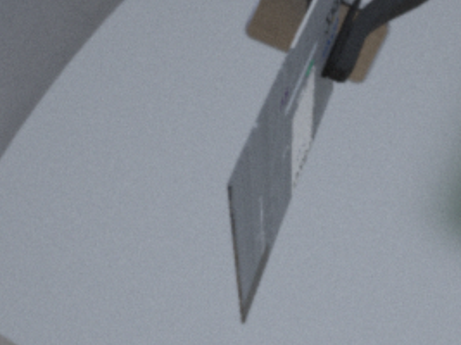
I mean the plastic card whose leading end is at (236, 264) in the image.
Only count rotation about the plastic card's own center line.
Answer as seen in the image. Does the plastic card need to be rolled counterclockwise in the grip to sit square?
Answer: No
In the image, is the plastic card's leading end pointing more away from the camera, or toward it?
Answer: Toward
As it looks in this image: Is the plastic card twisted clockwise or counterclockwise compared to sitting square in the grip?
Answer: Counterclockwise
